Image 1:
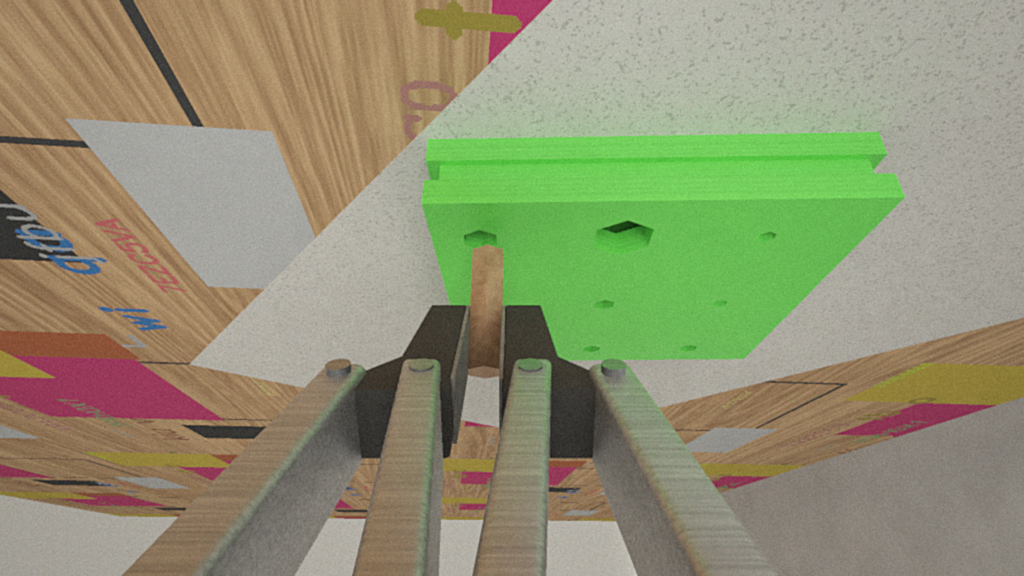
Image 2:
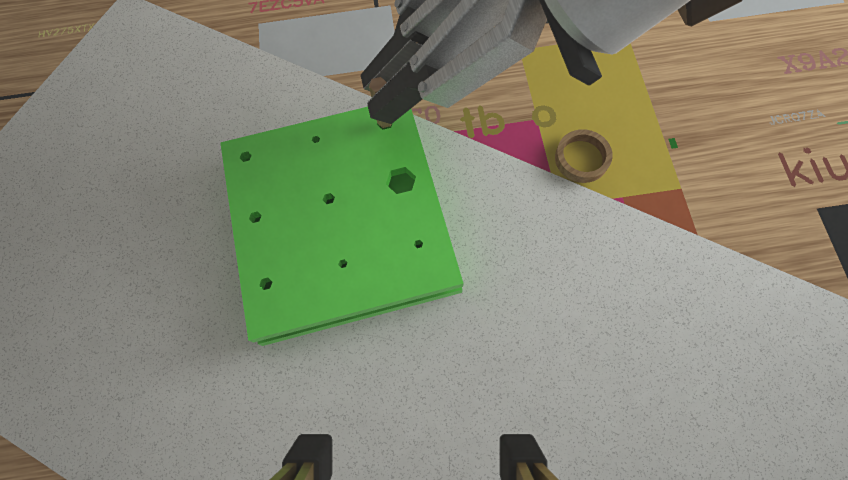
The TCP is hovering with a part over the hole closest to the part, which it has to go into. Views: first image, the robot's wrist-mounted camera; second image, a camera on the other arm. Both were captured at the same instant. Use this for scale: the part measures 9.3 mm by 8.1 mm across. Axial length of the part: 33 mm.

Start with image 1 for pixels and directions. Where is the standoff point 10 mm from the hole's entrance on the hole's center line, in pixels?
[479, 272]

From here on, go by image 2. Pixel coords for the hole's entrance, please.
[385, 122]

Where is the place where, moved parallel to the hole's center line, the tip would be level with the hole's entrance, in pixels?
[386, 125]

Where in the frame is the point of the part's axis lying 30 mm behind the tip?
[378, 88]

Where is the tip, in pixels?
[385, 121]

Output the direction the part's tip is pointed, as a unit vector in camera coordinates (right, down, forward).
[0.04, 0.33, 0.94]

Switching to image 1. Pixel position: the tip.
[488, 253]

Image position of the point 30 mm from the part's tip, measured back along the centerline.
[485, 359]

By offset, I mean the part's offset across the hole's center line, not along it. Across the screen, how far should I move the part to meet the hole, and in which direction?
2.1 mm to the left

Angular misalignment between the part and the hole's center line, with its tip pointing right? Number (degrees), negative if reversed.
+0.1

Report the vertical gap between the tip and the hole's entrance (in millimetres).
4.4 mm

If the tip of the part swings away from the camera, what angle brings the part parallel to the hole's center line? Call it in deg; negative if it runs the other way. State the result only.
+0.2

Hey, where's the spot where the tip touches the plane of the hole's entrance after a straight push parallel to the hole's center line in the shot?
[488, 239]

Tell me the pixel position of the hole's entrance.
[480, 240]

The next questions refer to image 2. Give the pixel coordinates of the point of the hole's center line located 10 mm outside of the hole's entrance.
[383, 112]

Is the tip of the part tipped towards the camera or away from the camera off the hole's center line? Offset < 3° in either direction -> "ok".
ok

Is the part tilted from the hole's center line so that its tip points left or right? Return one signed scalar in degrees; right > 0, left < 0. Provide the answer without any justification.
+0.2
